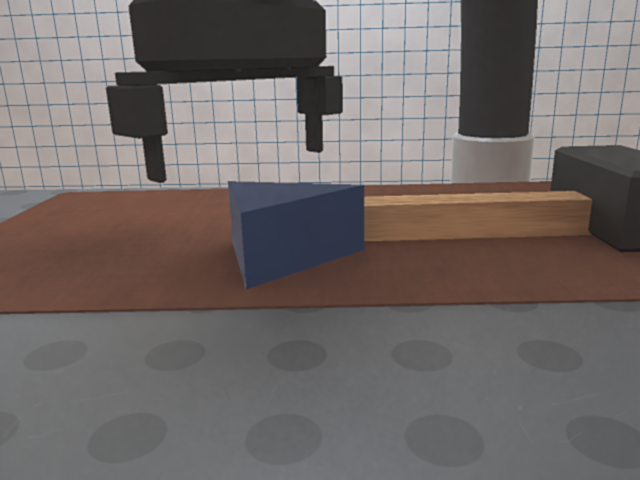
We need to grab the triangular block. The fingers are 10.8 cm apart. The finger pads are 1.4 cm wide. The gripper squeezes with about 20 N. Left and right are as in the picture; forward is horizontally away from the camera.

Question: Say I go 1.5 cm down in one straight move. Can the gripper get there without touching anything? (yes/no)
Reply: yes
